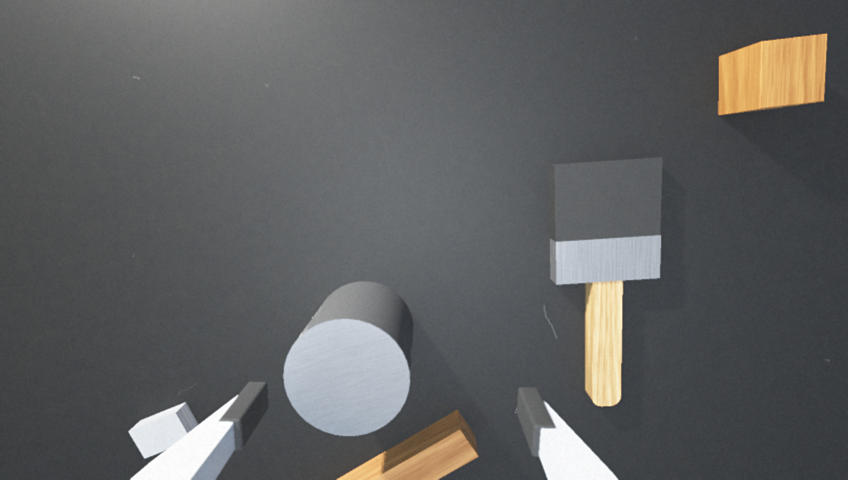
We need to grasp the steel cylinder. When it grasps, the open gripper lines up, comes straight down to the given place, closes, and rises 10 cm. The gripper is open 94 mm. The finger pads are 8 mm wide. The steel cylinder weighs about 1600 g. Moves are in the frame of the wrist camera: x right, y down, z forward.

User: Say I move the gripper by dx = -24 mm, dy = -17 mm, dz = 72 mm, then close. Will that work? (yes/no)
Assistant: no
